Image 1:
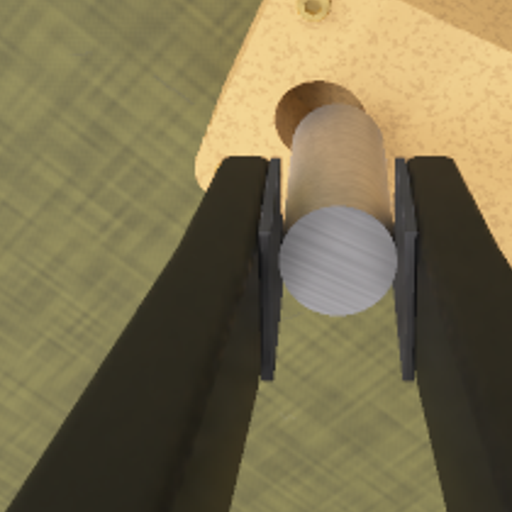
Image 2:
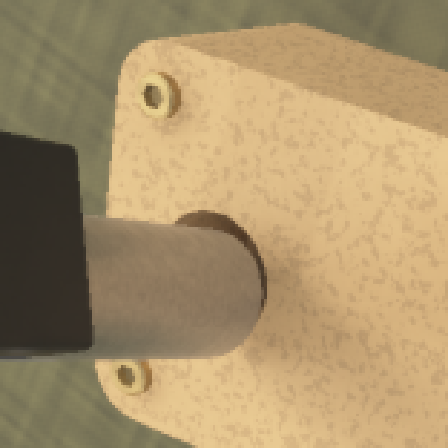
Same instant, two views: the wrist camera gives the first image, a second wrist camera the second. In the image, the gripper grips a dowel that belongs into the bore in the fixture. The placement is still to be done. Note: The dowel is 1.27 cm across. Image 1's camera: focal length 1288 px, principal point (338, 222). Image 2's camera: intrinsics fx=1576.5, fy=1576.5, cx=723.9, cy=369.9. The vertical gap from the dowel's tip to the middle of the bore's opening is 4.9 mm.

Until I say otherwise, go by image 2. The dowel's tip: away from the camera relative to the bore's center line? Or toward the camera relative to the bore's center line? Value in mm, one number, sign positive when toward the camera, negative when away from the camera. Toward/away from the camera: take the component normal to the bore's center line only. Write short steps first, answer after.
Image 2: tip at (206, 293), bore at (213, 274)
Image 1: tip at (338, 148), bore at (321, 122)
Let g be the gap along the axis, d the offset away from image 2's camera, and s the offset downward in image 2
s ≈ 1.6 mm
In image 2 it looks 1.2 mm out along the axis: 0.67 g + 0.75 d - 0.01 s = 1.2
In image 1 it looks 3.1 mm across the axis (right is positive): -0.93 d + 0.37 s = 3.1
Solving: g = 4.8 mm, d = -2.7 mm
Answer: 2.7
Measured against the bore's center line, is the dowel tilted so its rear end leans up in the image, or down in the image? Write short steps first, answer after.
Tip at (206, 293)
10 mm back along its center line: (139, 290)
If it were straight, that would be at (134, 318)
The difference has a component of 24.8 px up in the image
At about 11.01 px/mm, that's 24.8 / 11.01 = 2.3 mm
Its rear end leans asin(2.3 / 10) = 13° that way, so its tip points down in the image
Answer: Up
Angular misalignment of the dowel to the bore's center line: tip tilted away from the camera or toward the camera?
Away
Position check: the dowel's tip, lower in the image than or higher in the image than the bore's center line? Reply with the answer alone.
Lower
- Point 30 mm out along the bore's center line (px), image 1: (291, 245)
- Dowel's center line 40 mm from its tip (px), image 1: (338, 255)
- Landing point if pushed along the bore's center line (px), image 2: (238, 282)
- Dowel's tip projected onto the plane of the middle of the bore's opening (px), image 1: (341, 130)
